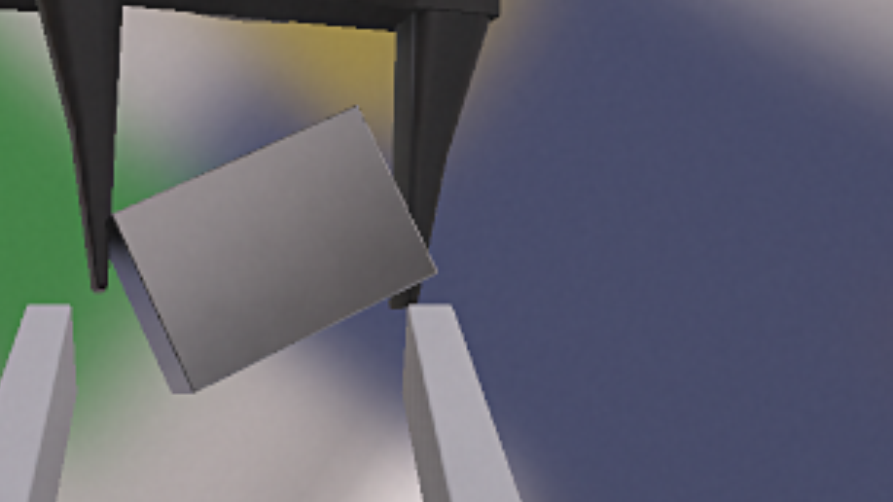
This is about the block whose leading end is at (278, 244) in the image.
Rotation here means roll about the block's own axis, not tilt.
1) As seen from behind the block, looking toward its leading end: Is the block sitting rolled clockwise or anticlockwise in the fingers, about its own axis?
Clockwise
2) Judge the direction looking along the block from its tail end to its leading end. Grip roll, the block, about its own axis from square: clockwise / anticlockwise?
Clockwise
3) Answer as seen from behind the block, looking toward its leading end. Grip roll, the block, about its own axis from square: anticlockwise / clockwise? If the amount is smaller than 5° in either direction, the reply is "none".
Clockwise
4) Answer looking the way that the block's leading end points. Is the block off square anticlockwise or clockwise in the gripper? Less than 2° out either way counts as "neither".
Clockwise
